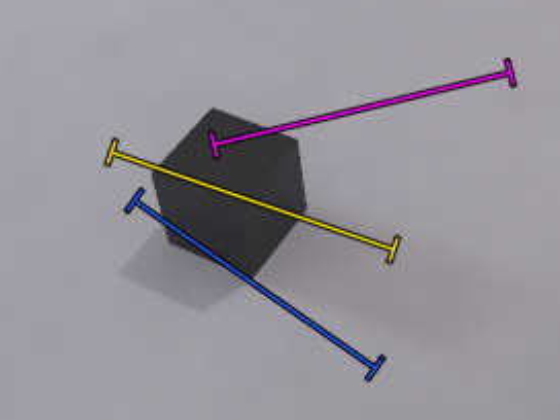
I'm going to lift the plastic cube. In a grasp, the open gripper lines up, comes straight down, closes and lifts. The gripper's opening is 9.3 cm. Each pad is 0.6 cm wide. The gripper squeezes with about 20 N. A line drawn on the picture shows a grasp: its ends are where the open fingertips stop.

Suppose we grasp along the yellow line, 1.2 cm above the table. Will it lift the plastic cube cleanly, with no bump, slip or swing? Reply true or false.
true
